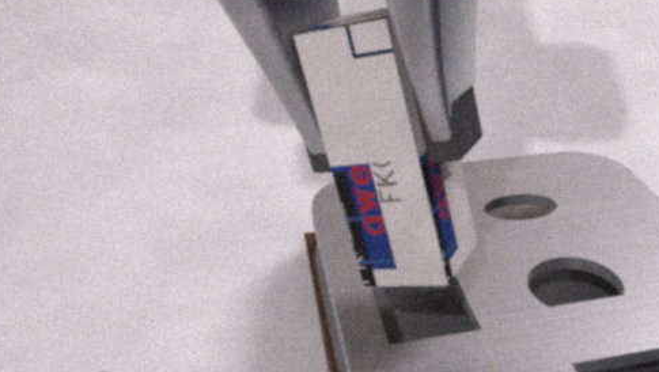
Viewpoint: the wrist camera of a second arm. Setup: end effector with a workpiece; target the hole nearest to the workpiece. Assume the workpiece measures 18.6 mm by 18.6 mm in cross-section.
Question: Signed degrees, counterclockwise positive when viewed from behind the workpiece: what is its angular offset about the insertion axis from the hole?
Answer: -35

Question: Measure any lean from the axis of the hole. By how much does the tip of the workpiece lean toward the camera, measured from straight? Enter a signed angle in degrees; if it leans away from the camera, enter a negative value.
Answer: 10°

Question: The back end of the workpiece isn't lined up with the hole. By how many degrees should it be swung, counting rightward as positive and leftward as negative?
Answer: +13°

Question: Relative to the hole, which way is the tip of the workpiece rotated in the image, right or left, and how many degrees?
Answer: Right, 13 degrees
